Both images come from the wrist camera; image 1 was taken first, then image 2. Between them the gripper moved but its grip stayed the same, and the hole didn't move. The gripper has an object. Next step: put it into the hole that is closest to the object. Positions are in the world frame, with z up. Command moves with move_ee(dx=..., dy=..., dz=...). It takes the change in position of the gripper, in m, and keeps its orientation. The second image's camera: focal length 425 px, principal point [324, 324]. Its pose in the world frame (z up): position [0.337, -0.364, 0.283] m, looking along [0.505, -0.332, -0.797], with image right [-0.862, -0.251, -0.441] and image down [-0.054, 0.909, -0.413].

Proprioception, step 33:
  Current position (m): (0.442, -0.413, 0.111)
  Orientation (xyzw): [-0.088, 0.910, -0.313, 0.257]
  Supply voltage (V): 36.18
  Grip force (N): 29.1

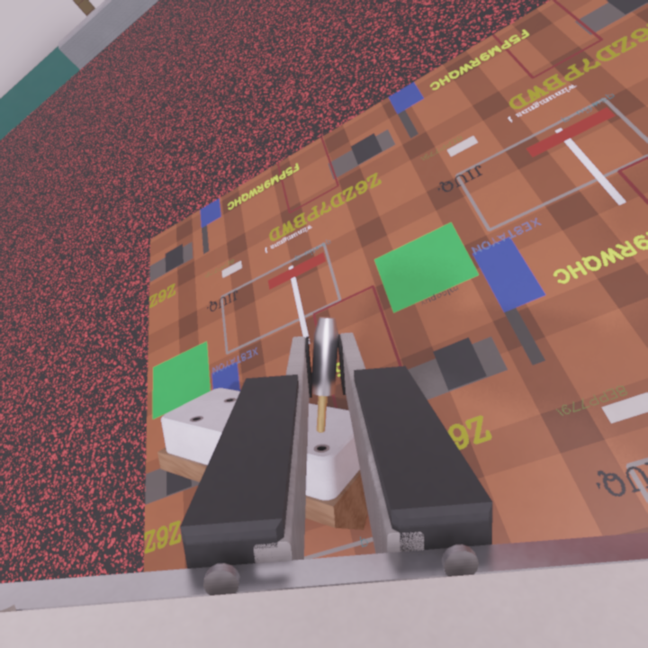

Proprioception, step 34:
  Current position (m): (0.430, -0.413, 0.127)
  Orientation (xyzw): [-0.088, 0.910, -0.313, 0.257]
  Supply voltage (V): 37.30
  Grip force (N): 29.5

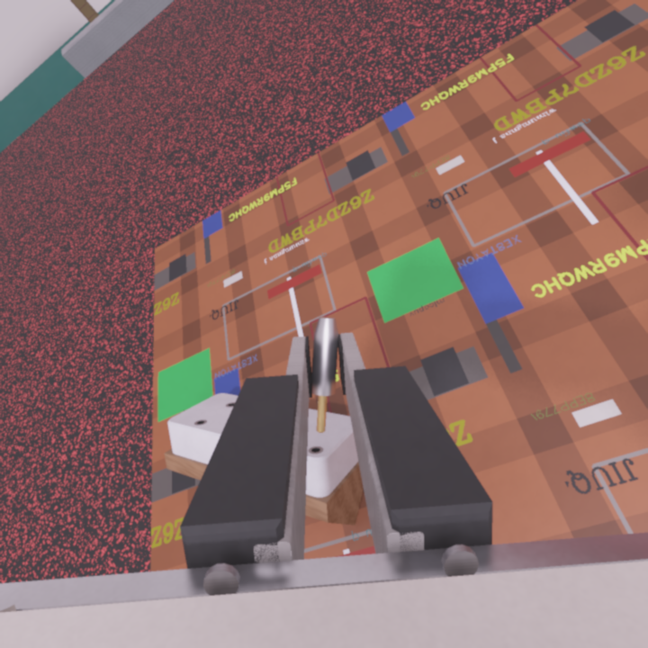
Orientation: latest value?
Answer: [-0.088, 0.910, -0.313, 0.257]
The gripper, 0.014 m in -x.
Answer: move_ee(dx=-0.014, dy=0.000, dz=0.000)
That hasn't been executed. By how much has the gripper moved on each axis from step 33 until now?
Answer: (-0.012, 0.000, 0.016)
